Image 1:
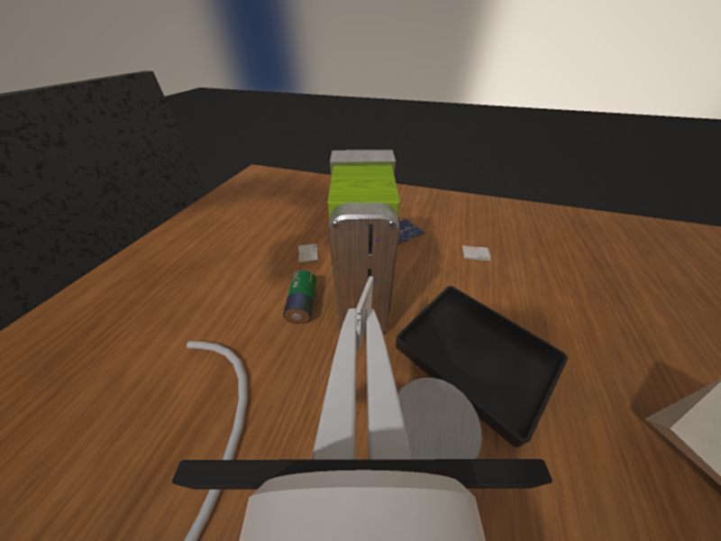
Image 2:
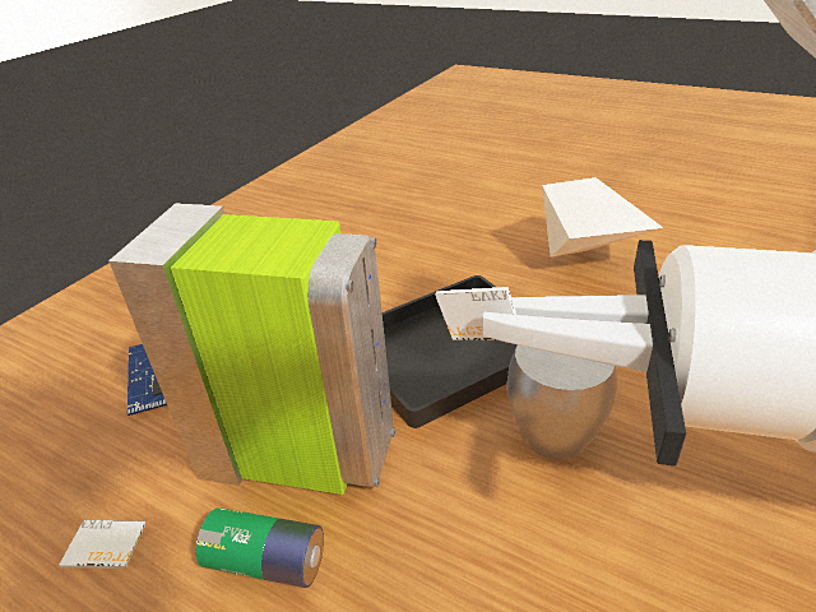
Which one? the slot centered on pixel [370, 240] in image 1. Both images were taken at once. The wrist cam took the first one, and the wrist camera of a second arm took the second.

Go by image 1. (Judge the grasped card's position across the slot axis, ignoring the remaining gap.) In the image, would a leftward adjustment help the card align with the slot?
No
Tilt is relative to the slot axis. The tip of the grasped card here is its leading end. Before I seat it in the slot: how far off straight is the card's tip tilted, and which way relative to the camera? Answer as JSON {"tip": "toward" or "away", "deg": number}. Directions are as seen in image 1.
{"tip": "away", "deg": 18.9}
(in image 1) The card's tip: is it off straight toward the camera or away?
Away, by 18.9°.
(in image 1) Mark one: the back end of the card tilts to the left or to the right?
left
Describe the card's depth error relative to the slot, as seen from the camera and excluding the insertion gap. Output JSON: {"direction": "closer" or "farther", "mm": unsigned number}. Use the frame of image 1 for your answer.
{"direction": "farther", "mm": 13}
